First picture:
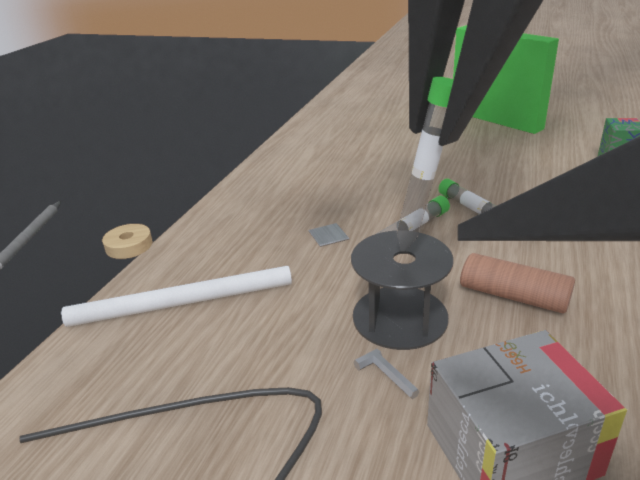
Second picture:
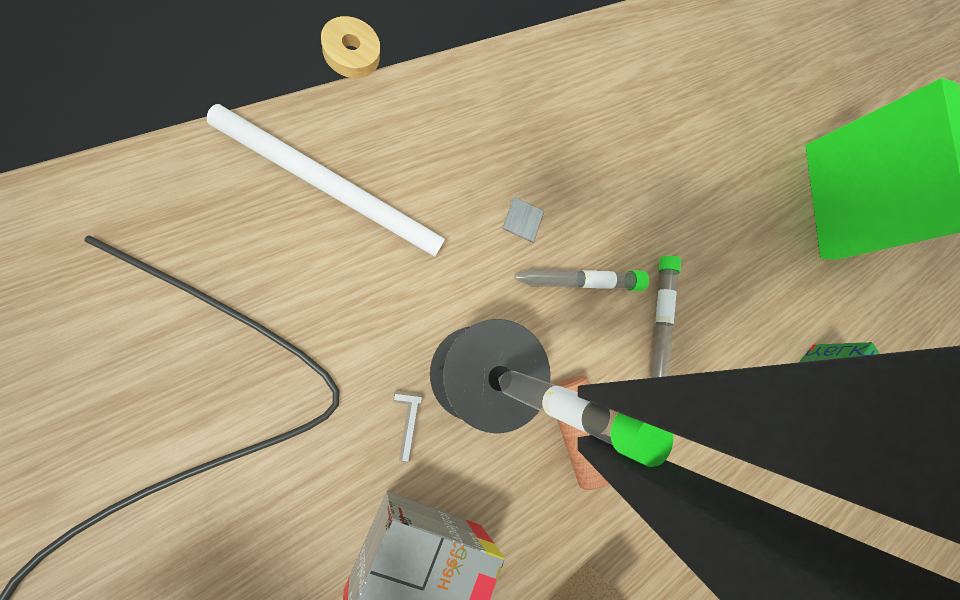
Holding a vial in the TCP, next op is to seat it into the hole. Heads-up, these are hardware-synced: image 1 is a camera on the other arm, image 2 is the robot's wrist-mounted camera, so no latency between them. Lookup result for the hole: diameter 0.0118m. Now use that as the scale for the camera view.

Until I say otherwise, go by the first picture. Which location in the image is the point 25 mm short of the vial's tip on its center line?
(414, 208)

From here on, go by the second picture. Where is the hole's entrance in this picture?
(500, 378)

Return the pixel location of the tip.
(501, 379)

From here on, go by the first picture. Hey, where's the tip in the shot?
(403, 250)

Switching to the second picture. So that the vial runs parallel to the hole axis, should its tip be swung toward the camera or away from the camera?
away

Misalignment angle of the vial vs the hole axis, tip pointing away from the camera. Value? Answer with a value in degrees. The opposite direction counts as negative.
-9

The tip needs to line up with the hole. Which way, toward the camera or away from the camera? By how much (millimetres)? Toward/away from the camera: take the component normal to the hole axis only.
1.3 mm away

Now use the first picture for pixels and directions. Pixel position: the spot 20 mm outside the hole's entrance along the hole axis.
(405, 224)

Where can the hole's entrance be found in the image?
(404, 257)

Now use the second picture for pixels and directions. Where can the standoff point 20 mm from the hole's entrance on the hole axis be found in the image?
(515, 380)

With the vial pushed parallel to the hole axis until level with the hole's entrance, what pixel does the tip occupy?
(497, 378)

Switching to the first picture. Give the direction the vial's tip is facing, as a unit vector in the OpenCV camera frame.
[-0.14, 0.83, 0.54]

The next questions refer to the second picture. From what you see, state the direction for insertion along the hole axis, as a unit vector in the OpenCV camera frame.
[-0.28, 0.15, 0.95]

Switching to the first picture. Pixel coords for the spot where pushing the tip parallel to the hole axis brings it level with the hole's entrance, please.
(402, 258)

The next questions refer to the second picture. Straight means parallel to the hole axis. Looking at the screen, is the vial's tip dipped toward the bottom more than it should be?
No

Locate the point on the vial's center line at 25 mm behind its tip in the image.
(528, 390)
